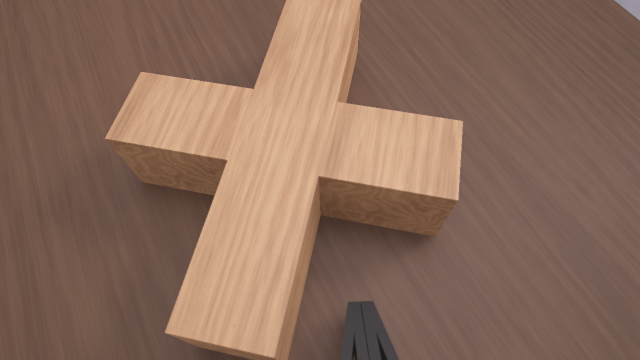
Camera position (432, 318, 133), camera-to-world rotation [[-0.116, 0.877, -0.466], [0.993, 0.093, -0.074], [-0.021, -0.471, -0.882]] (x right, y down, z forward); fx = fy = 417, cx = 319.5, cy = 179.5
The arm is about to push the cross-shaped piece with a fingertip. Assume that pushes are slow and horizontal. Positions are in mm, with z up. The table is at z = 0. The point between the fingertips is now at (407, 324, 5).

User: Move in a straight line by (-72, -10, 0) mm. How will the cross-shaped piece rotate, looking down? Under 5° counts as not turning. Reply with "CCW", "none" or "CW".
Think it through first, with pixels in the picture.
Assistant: The push goes from (360, 309) to (347, 111).
In the picture, it goes mostly up.
The center of mass is at (288, 154). Projected to the push's height, it's at (290, 167).
The push's line passes right of the center of mass.
Pushing up, right of the center of mass, turns it counterclockwise.
Answer: CCW

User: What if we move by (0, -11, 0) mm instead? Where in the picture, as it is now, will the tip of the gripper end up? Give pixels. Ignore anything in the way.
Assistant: (321, 305)
